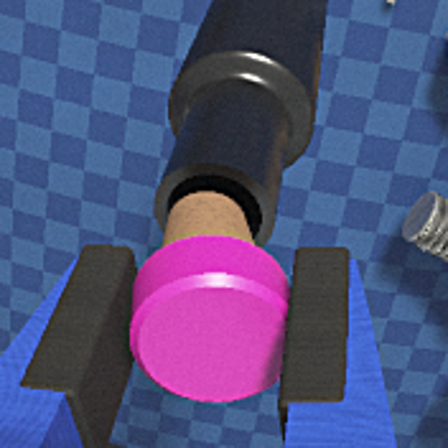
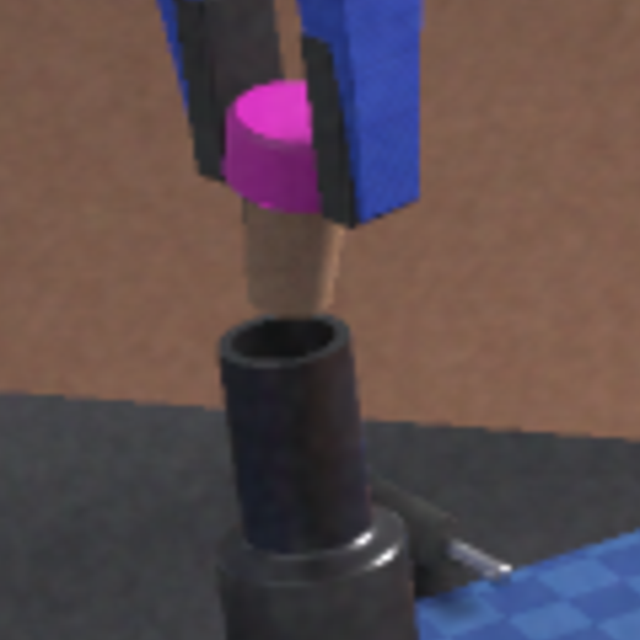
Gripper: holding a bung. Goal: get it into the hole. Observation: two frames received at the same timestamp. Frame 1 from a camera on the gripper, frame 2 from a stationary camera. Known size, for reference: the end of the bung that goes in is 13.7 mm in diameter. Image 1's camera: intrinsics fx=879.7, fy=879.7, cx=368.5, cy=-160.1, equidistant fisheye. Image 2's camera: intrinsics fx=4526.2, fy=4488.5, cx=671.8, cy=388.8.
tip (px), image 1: (206, 225)
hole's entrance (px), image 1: (213, 214)
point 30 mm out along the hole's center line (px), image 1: (177, 352)
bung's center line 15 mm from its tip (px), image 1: (210, 284)
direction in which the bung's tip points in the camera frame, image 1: [-0.20, -0.09, 0.98]
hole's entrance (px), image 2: (283, 338)
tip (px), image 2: (288, 297)
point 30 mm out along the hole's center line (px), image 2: (256, 131)
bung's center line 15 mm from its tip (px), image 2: (295, 198)
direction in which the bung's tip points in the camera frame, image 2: [-0.10, 0.86, 0.50]
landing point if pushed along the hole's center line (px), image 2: (293, 334)
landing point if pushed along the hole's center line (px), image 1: (212, 204)
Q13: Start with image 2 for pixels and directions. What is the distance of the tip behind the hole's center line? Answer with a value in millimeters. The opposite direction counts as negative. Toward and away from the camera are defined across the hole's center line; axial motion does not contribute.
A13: 1
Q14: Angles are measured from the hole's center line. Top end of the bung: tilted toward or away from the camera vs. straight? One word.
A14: toward
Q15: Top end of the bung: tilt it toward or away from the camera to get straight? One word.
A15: away
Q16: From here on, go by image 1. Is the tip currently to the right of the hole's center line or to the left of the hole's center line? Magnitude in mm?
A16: 1 mm left
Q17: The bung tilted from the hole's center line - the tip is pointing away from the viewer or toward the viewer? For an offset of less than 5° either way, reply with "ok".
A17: away
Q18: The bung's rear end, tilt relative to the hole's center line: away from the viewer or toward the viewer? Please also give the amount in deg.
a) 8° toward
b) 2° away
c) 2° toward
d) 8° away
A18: a
